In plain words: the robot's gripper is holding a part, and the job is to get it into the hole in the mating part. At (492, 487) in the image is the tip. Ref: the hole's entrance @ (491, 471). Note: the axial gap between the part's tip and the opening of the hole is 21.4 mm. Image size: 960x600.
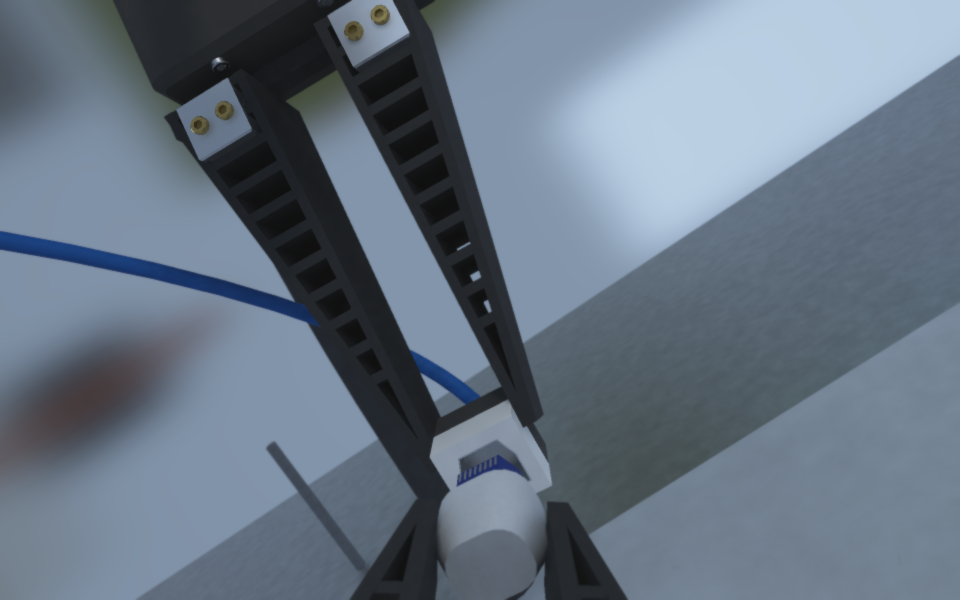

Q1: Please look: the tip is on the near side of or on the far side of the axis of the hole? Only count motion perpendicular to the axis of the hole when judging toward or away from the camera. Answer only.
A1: near side

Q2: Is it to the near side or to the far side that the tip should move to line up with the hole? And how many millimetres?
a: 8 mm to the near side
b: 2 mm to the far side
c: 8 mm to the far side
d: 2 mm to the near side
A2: c

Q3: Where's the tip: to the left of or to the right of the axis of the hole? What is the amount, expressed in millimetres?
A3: 0 mm

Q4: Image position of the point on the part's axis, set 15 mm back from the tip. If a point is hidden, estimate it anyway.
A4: (491, 526)

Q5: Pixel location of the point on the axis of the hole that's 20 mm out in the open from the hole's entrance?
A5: (490, 515)

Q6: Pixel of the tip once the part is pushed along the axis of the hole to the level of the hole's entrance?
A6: (492, 443)

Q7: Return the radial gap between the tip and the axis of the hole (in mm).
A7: 8 mm
